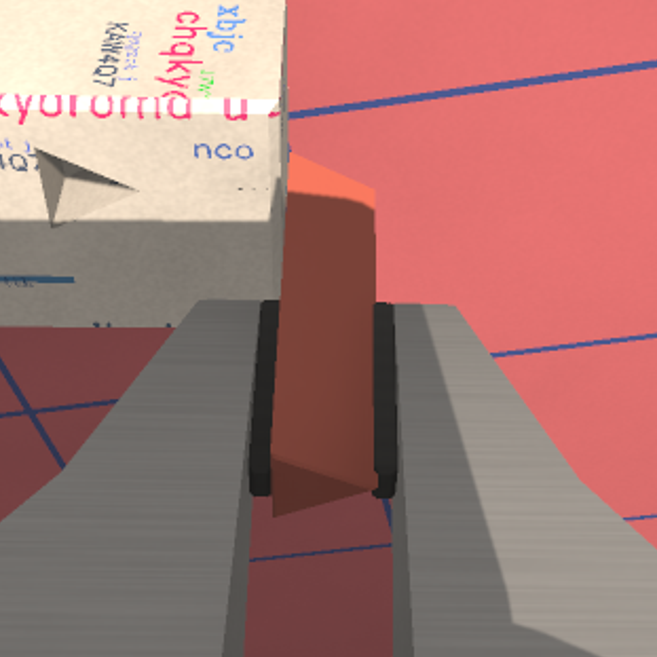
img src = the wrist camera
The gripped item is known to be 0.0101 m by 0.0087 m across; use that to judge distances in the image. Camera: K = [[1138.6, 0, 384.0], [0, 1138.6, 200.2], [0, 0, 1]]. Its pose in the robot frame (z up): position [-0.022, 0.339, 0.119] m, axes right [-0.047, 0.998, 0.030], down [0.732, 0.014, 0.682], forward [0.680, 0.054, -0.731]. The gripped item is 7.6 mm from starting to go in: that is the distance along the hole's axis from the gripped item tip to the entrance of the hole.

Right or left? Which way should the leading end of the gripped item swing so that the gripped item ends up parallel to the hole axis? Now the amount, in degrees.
0°

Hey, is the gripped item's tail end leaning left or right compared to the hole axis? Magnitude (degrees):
0°

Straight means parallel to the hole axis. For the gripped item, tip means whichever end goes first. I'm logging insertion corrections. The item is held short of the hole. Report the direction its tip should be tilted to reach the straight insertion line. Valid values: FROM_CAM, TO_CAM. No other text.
FROM_CAM

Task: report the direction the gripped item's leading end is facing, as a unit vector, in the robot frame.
[-0.05, 0.01, -1.00]

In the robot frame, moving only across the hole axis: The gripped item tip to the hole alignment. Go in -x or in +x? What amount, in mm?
8 mm +x

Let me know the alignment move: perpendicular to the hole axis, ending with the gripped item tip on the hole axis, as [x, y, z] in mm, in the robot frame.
[8.1, -27.0, 0.0]

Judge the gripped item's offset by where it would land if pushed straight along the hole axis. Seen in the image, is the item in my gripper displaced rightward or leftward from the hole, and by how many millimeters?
Rightward, 25 mm

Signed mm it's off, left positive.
-25 mm

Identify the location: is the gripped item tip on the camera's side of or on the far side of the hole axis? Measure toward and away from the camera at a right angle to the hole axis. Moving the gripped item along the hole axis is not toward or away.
Camera's side

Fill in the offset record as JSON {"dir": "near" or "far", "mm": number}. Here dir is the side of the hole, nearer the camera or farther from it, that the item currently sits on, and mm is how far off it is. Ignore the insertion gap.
{"dir": "near", "mm": 12}
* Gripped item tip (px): [318, 186]
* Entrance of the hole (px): [75, 190]
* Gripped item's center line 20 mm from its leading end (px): [312, 342]
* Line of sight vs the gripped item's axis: 45°
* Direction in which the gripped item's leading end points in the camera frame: [-0.01, -0.71, 0.70]
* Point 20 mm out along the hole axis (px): [41, 327]
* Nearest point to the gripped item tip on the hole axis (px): [63, 238]
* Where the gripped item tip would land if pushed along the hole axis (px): [319, 138]
